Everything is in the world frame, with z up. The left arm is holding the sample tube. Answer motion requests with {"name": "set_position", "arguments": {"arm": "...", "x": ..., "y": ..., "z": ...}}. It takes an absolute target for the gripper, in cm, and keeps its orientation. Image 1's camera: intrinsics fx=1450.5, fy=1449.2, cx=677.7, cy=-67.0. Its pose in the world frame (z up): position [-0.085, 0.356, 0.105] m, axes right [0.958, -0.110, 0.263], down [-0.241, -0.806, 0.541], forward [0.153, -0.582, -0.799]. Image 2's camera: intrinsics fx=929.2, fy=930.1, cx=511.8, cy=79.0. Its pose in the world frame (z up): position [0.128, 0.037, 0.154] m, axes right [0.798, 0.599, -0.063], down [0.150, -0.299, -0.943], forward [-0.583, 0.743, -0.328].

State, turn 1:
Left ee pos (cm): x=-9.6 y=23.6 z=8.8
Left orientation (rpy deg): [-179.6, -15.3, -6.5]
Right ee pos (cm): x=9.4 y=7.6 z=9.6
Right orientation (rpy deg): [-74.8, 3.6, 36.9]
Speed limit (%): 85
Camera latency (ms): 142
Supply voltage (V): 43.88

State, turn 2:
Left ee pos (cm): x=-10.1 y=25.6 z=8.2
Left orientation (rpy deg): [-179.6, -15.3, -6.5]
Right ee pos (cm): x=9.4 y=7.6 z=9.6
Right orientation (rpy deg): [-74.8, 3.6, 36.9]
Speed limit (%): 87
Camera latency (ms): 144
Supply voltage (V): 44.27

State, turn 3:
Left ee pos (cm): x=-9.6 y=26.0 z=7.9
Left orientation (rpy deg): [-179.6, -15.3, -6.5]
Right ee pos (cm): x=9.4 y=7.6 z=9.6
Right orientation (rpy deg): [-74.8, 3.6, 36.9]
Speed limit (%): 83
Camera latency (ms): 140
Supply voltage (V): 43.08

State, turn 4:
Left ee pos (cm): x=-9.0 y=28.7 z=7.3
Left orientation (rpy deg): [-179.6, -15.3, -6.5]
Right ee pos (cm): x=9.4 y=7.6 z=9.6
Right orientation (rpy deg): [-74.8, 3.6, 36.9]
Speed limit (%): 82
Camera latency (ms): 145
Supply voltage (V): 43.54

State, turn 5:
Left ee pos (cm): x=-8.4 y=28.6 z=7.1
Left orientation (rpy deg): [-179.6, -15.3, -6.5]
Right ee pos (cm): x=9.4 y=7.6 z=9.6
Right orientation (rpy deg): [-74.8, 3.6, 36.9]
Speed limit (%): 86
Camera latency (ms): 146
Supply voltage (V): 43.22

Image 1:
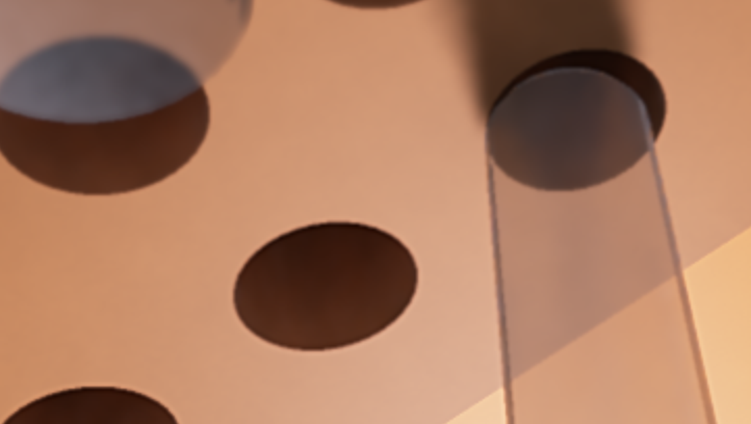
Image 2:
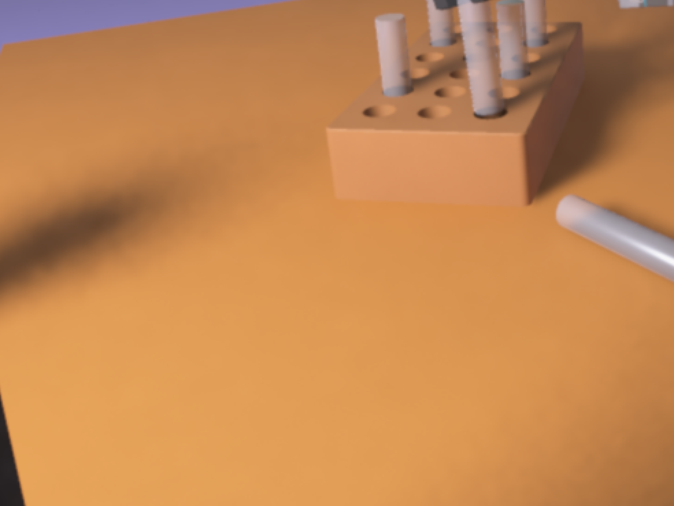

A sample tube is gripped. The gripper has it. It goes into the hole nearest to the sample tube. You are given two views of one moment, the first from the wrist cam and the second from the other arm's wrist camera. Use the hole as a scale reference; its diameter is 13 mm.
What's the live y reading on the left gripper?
28.6 cm
